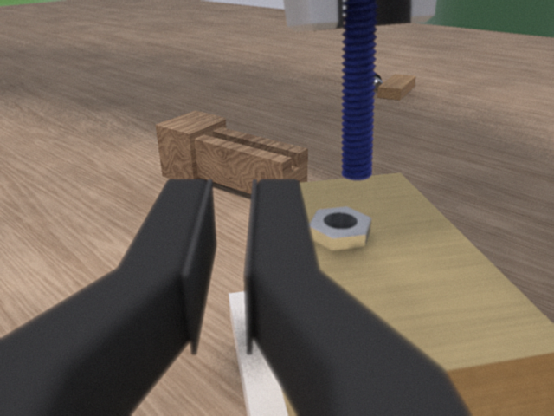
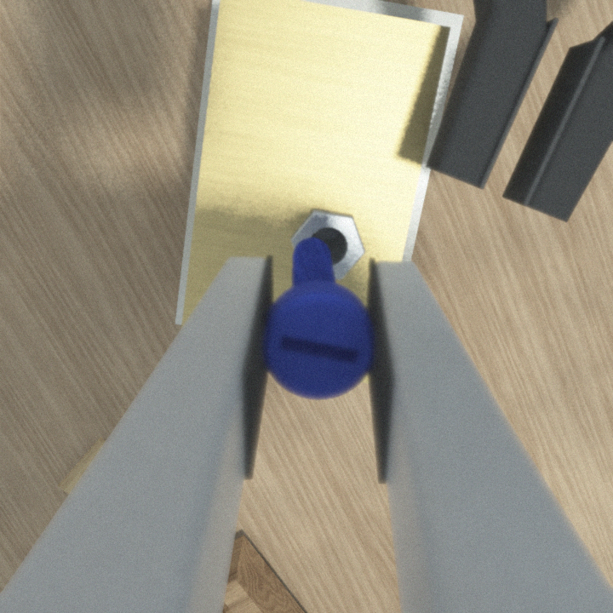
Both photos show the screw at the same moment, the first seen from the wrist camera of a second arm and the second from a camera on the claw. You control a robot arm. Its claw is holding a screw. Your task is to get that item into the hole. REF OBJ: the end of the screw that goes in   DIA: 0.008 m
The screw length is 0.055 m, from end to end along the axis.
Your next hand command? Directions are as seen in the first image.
Tilt the screw's tail end 2° right, pivoting on its tip. Shift the screw 3.5 mm left and 1.1 mm towards the camera. Then slide it straight in.
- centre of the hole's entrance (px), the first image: (340, 220)
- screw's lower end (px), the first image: (356, 174)
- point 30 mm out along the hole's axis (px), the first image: (346, 111)
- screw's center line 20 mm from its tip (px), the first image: (358, 97)
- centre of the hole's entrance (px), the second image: (328, 246)
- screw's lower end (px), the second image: (311, 255)
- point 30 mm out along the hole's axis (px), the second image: (328, 277)
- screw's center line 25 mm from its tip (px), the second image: (314, 287)
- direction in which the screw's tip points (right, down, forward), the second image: [-0.01, -0.30, 0.95]
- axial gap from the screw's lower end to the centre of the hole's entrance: 13.2 mm
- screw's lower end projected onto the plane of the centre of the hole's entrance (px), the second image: (312, 243)
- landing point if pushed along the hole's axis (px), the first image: (353, 219)
